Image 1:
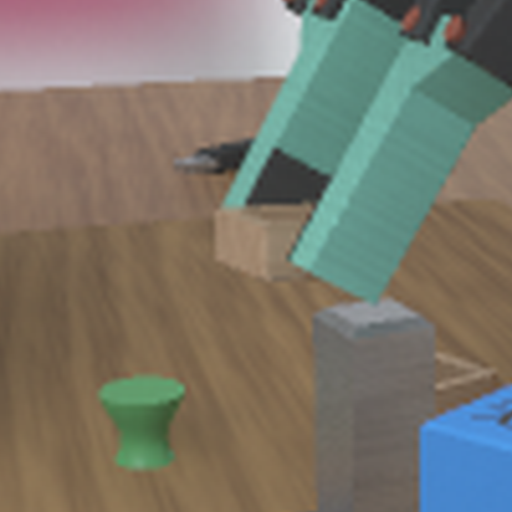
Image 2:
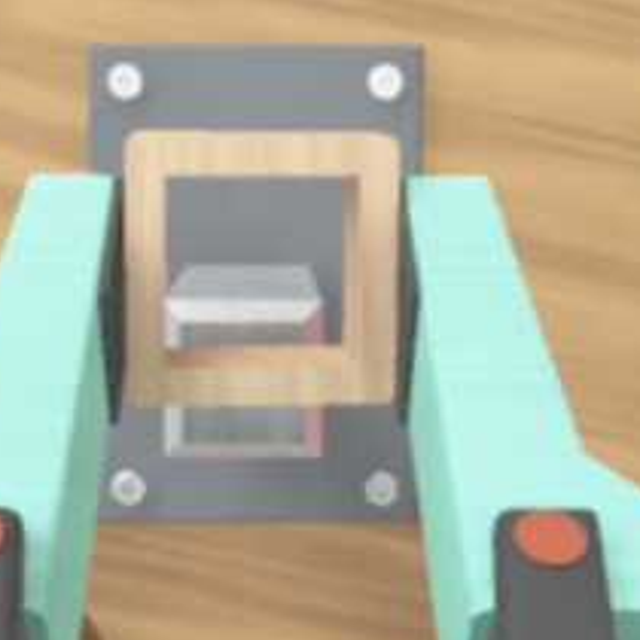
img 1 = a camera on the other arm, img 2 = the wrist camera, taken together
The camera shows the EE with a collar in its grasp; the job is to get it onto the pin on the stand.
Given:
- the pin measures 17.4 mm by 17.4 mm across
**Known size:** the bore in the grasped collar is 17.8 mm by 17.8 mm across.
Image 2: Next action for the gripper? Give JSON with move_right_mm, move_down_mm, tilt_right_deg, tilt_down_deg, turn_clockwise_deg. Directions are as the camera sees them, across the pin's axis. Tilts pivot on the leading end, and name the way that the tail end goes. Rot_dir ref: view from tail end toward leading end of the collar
{"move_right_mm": -1.4, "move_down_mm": 14.3, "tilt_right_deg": -4, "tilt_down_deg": -3, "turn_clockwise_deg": 0}
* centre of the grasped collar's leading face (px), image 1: (300,266)
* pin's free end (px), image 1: (373,311)
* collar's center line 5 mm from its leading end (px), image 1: (300,239)
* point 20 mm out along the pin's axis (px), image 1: (372,208)
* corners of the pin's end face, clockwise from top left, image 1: (326,307), (389,298), (421,315), (356,325)
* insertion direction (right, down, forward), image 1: [0.03, 0.95, 0.32]
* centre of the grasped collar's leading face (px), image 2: (255,258)
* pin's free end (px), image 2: (242,382)
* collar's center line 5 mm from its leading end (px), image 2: (258,265)
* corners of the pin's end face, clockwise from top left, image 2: (180,320), (305,321), (304,443), (180,443)
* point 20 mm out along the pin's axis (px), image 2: (239,420)
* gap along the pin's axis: 10.4 mm
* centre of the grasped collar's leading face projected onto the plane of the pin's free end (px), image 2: (255,250)
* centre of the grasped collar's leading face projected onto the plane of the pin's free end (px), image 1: (301,319)
